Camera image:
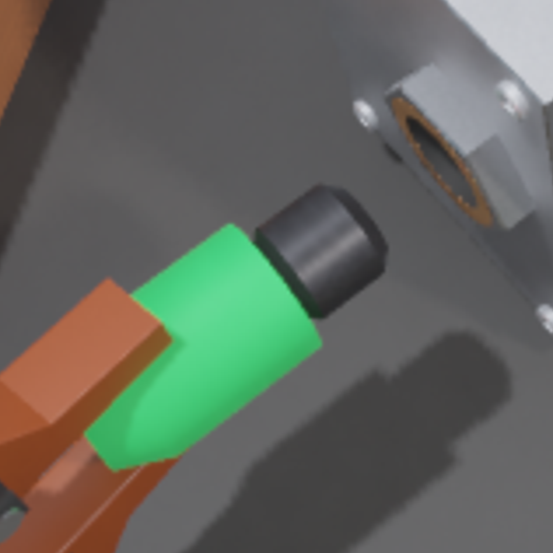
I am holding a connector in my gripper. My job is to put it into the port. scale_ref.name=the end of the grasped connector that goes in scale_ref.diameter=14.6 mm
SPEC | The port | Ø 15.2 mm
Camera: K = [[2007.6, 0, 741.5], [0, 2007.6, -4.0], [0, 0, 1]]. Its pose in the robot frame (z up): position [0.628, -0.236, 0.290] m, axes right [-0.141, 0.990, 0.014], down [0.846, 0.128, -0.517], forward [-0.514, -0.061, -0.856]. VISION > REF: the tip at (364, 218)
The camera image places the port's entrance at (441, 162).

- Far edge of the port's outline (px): (433, 168)
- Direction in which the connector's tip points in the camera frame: [0.74, -0.56, 0.36]
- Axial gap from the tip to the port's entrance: 12.5 mm
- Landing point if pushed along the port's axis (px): (440, 161)

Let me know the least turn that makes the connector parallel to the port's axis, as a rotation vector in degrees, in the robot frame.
[0, 0, 0]

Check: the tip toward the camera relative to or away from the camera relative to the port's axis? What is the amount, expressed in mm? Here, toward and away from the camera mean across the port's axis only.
Unclear from this view: probably between 2.0 mm toward and 8.0 mm away. I'd look again from closer, or from another side.

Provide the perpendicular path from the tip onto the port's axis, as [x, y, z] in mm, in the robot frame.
[0.1, 0.2, 0.1]

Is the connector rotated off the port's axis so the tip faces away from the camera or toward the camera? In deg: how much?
0°

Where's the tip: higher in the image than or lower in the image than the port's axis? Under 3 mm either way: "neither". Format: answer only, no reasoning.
neither
